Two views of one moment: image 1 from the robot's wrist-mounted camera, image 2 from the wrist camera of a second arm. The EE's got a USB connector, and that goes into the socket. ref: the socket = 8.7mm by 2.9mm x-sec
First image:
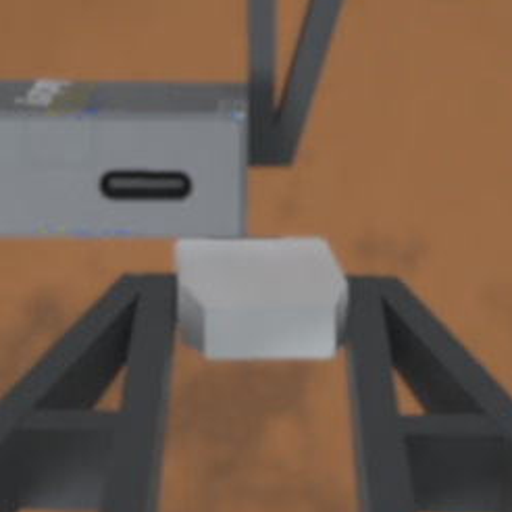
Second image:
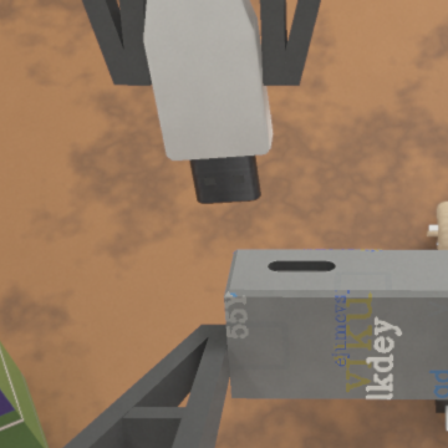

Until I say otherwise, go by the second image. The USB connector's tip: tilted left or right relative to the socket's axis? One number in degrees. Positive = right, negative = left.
5
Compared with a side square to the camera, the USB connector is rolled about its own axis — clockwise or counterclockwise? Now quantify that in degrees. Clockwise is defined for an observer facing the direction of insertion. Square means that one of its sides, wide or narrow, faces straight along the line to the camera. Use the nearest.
clockwise, 10°
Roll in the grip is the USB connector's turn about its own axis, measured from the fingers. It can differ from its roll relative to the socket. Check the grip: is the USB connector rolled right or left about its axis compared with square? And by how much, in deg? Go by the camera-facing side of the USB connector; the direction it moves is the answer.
0°
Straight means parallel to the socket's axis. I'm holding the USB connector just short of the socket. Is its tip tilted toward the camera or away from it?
Away from the camera.
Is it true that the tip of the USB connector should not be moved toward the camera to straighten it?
No
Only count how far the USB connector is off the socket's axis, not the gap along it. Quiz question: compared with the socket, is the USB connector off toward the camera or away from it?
Away from it
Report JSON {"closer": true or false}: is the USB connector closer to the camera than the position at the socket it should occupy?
{"closer": false}
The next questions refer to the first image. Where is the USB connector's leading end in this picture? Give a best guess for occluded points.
(244, 250)
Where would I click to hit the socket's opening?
(145, 185)
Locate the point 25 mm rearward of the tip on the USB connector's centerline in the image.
(266, 321)
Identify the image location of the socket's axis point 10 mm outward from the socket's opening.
(138, 213)
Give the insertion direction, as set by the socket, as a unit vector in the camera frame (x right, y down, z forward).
[0.02, -0.28, 0.96]
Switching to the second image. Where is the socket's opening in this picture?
(301, 266)
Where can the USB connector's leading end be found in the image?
(229, 198)
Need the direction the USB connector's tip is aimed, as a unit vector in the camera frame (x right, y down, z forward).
[0.08, 0.81, 0.58]
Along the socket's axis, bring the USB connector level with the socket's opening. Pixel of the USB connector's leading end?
(232, 251)
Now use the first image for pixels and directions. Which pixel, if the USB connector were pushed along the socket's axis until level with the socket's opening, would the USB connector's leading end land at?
(245, 227)
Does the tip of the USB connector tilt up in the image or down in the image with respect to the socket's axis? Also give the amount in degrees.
down, 4°
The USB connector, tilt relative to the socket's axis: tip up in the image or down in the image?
down
